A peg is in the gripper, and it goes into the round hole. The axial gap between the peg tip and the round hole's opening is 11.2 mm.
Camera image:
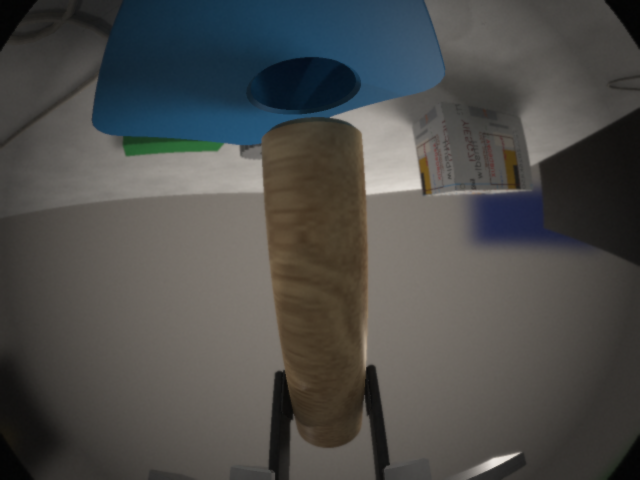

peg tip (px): [311, 132]
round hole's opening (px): [304, 91]
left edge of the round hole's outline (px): [252, 99]
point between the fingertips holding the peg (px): [326, 376]
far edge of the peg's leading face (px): [312, 143]
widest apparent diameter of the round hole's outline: 106 px
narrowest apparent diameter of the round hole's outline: 52 px
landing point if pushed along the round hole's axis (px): [307, 100]
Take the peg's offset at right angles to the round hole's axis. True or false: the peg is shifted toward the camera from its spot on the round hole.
False
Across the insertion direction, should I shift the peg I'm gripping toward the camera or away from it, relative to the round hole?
I should shift it toward the camera.
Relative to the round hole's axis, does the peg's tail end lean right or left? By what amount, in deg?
left, 3°
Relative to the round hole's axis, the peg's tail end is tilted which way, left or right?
left
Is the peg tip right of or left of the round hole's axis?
right
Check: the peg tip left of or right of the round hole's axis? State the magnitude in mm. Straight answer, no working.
right, 1 mm
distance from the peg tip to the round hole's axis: 6 mm
